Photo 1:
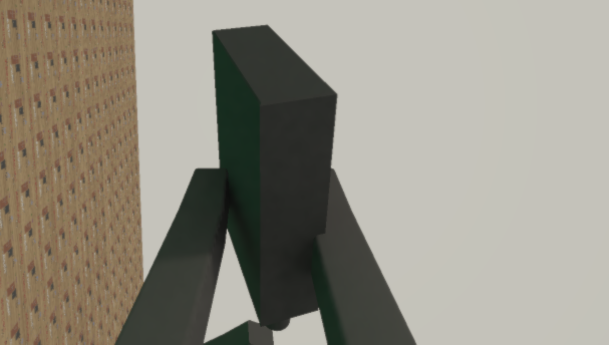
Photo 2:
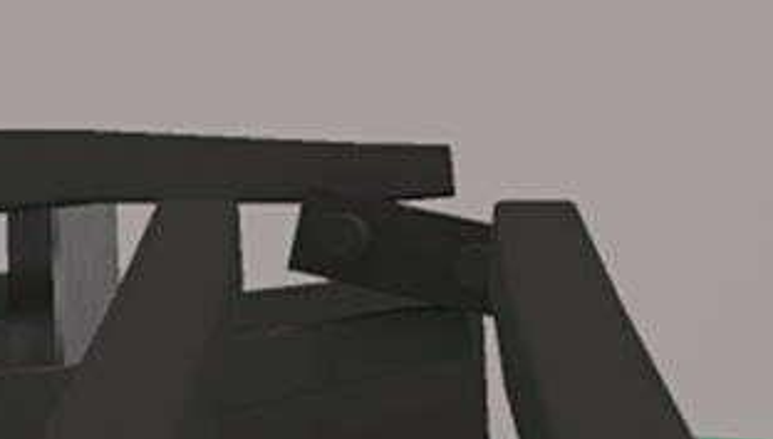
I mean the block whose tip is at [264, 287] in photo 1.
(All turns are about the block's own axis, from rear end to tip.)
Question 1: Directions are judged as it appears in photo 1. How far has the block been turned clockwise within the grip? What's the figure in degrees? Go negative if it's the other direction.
-17
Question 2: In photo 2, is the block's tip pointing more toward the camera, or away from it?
toward
